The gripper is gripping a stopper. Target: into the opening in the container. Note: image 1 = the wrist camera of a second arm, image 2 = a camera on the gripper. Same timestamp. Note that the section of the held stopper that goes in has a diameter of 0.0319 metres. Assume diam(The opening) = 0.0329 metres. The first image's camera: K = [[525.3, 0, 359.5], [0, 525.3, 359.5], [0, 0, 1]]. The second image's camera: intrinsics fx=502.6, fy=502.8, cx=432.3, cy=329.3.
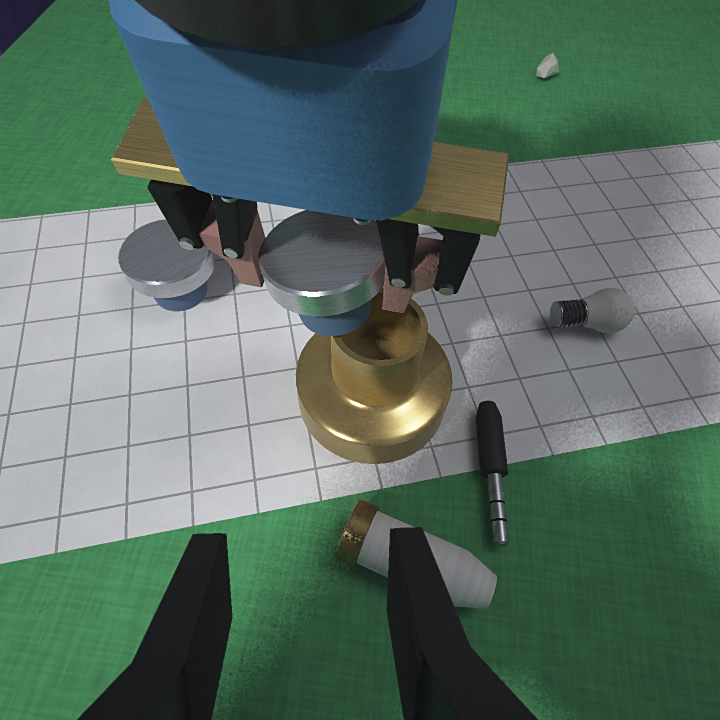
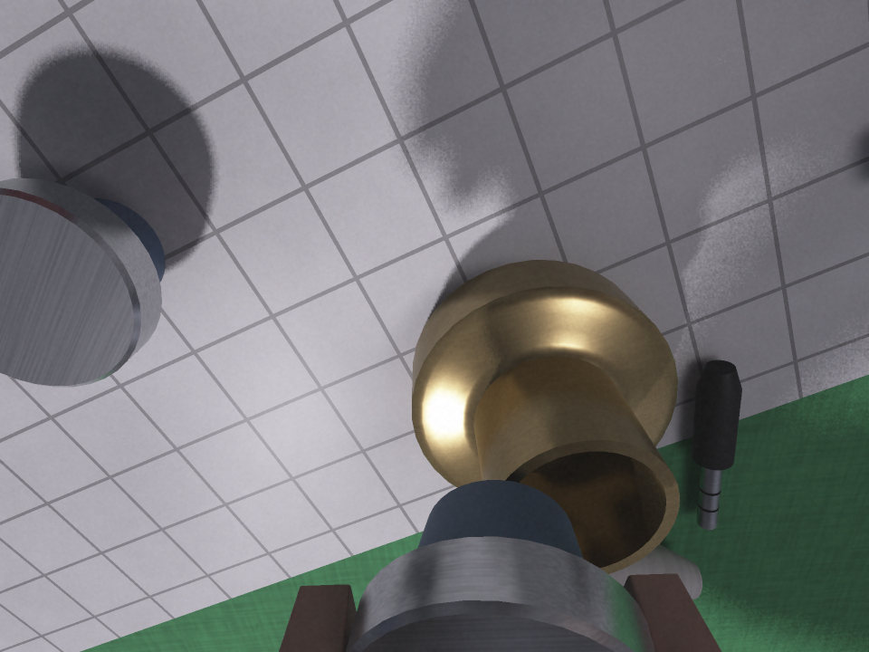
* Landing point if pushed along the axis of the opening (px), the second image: (495, 517)
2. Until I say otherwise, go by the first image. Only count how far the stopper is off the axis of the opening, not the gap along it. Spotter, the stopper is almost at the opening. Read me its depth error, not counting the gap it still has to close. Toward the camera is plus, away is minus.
-3 mm
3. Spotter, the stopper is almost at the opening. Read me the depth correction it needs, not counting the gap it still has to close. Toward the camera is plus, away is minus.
+3 mm
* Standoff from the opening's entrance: 5 mm
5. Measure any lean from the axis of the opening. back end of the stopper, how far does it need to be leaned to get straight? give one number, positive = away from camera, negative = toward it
-3°
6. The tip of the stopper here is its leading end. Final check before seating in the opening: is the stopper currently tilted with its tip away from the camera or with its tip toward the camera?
It is tilted with its tip 3° toward the camera.
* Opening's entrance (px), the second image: (583, 515)
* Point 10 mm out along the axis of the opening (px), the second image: (599, 558)
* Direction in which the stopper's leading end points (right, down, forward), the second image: [0.12, -0.42, 0.90]
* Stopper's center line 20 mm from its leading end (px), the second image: (498, 638)
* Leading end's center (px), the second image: (498, 537)
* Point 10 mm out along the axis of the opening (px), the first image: (381, 308)
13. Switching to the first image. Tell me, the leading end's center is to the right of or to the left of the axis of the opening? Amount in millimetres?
Left, 17 mm
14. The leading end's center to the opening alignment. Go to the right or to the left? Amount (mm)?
Right, 17 mm
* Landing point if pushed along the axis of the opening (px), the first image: (335, 315)
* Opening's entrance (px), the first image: (379, 324)
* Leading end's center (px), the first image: (335, 307)
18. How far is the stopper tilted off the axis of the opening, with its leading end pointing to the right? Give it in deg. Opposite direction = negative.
8
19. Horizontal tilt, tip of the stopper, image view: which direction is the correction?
Left
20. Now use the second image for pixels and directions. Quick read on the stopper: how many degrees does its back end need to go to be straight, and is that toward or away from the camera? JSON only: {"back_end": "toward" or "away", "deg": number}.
{"back_end": "away", "deg": 4}
